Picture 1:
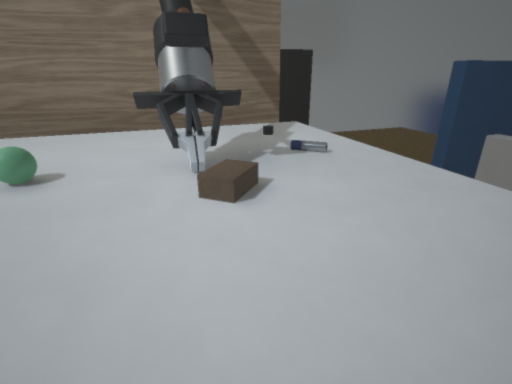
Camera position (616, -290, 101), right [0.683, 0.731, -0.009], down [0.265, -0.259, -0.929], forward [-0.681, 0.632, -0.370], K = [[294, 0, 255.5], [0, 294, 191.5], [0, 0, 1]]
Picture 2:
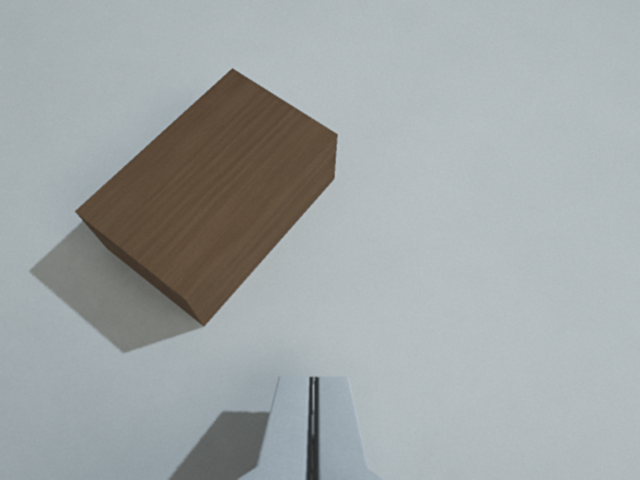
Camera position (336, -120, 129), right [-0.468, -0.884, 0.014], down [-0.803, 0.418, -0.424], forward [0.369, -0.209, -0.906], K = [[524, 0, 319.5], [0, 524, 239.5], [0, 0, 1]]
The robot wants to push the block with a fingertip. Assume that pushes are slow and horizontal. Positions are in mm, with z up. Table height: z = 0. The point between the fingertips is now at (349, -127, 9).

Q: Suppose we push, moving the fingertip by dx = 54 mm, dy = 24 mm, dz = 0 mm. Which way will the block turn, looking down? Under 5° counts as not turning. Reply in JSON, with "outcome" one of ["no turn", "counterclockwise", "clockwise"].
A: {"outcome": "clockwise"}

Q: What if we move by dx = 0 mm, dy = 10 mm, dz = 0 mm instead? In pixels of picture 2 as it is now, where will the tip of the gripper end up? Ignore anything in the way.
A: (270, 439)
